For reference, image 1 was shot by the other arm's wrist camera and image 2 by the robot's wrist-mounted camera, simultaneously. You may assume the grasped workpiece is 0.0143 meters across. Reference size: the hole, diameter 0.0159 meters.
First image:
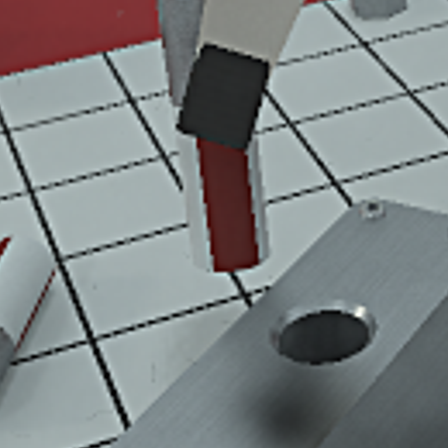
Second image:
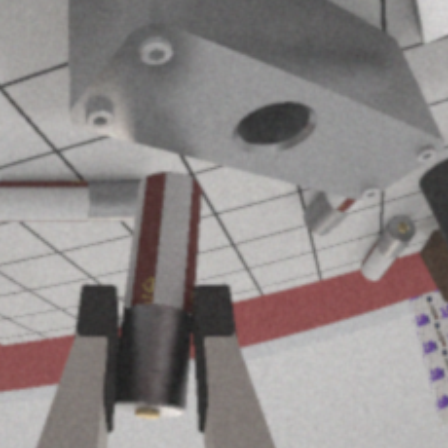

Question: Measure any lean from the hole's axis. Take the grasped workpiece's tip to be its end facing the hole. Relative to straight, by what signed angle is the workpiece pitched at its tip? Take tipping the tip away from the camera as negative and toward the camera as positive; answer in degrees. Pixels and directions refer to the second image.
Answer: -3.8°
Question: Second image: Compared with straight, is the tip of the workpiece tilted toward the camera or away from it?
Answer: The tip is tilted 3.8° away from the camera.
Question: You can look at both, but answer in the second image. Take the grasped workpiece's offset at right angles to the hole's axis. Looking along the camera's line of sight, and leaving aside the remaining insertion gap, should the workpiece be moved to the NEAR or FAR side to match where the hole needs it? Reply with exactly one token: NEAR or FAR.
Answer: NEAR
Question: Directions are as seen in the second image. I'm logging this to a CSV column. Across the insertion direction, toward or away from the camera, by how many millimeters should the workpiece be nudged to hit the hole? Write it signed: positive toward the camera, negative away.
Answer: 11.4
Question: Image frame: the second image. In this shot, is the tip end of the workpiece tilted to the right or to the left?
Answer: It's tilted to the right.
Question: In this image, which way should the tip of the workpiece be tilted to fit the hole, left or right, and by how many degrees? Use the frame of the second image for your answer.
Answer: Left, 11.4 degrees
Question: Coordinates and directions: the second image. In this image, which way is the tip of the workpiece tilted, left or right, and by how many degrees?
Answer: Right, 11.4 degrees
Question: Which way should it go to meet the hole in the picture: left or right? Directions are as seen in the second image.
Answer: Right
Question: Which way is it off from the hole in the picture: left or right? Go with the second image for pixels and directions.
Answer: Left
